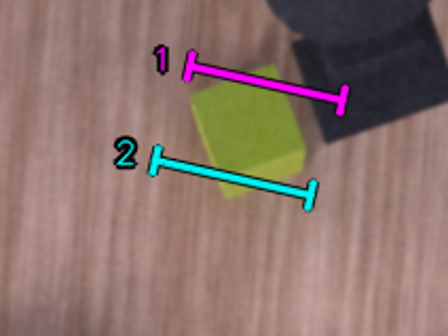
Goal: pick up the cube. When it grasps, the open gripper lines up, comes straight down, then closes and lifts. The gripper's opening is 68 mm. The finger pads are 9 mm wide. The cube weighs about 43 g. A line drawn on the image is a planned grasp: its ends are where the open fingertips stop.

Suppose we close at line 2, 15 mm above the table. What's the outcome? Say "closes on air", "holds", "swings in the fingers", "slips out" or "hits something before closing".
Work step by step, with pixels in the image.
Open fingertips: (155, 160) and (310, 195)
Way in: clear.
The fingers overlap it by 21 mm from their tips.
They meet a corner or a slope.
That's too steep for friction to hold.
Answer: slips out
